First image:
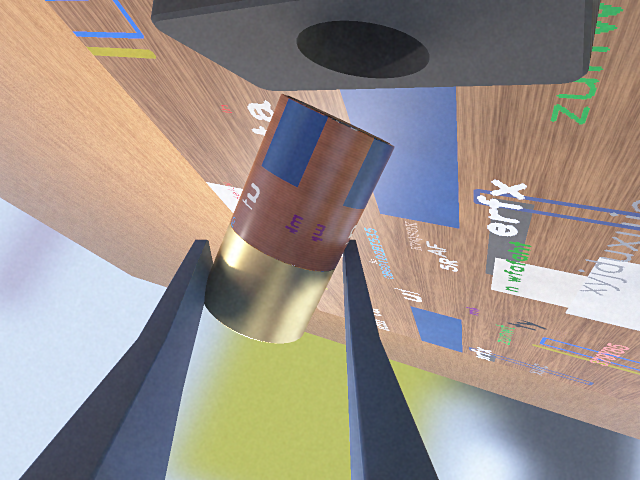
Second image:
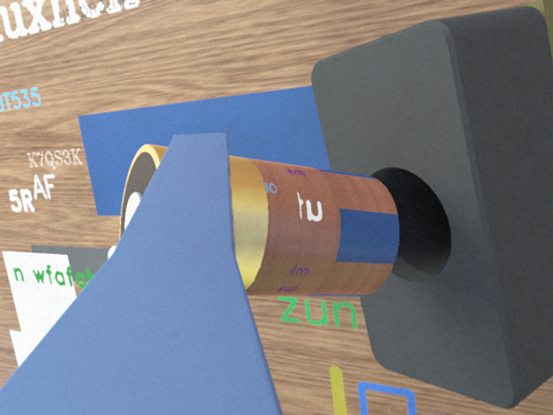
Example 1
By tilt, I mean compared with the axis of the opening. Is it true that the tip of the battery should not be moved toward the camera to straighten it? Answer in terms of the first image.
Yes
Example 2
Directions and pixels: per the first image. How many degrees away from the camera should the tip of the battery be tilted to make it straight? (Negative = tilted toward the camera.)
15°
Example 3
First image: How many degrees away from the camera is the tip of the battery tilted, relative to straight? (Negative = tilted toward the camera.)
-15°
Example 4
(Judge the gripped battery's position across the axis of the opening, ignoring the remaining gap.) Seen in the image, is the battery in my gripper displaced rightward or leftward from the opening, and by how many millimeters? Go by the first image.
Leftward, 3 mm
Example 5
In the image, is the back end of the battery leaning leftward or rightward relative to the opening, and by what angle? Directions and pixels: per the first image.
Leftward, 16°
